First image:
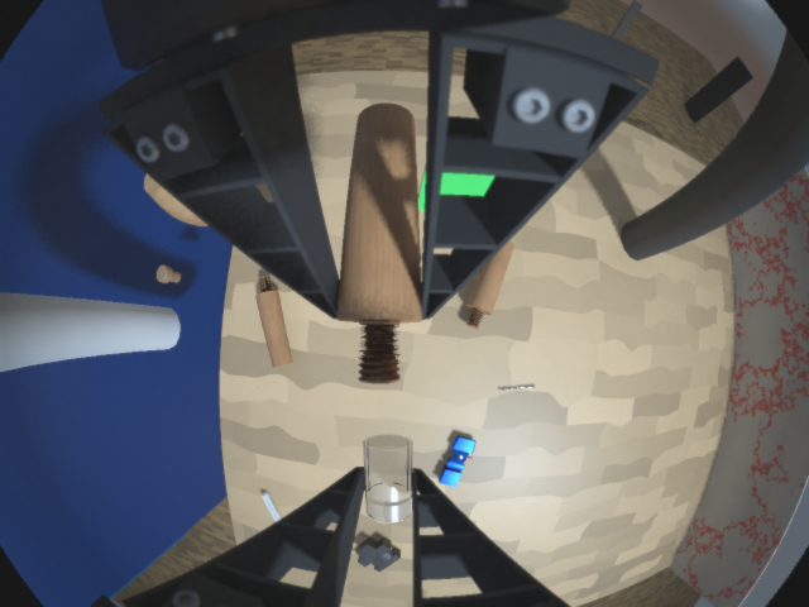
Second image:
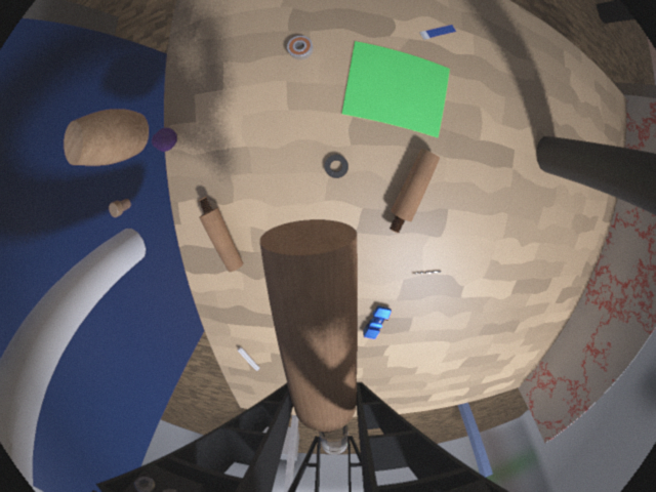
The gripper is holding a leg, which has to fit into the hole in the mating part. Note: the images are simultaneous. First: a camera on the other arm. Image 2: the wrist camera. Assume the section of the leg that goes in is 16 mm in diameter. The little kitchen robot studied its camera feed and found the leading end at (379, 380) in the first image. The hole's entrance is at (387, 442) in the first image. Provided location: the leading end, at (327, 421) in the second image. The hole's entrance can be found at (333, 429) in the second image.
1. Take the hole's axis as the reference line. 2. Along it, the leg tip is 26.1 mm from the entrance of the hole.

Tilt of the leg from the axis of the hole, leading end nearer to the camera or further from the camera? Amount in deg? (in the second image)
1 degree nearer
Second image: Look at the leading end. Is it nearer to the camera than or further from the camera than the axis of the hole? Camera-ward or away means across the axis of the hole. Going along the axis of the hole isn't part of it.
nearer
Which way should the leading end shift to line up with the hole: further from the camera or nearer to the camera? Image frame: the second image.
further
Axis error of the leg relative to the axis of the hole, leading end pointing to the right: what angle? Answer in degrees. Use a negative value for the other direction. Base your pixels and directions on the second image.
0
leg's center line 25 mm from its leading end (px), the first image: (379, 312)
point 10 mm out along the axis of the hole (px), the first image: (387, 418)
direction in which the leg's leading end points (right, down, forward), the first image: [-0.01, 0.99, -0.11]
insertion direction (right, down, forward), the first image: [0.00, 0.99, -0.10]
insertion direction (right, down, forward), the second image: [0.05, 0.91, 0.41]
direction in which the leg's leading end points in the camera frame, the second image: [0.04, 0.92, 0.40]
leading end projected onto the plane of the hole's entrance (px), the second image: (329, 435)
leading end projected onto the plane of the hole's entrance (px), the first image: (380, 446)
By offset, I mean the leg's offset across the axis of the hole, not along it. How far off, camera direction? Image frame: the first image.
4.7 mm too close to the camera.
